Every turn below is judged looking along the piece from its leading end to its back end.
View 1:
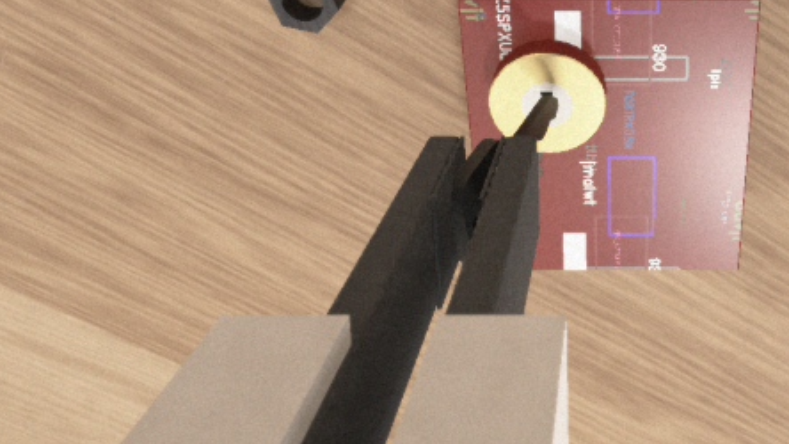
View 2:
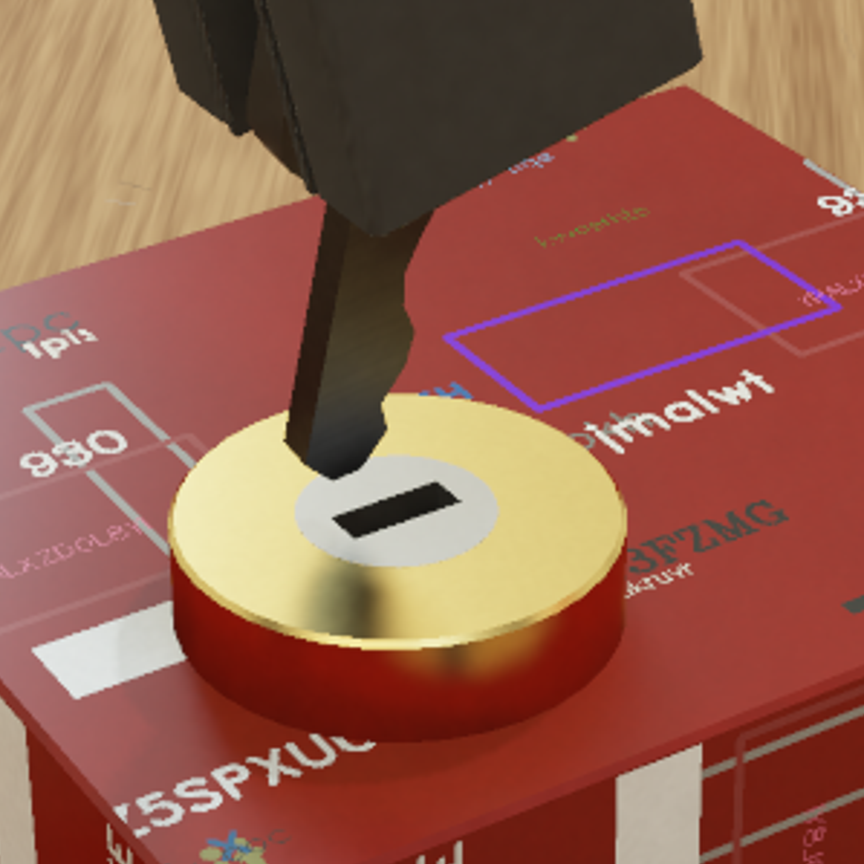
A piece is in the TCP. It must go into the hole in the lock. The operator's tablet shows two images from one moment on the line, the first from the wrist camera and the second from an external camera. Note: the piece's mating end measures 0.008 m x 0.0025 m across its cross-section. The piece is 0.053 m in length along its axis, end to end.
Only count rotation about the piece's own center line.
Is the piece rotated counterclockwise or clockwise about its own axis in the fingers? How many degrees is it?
clockwise, 6.0 degrees
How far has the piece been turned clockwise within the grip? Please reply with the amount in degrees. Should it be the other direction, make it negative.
+6.0
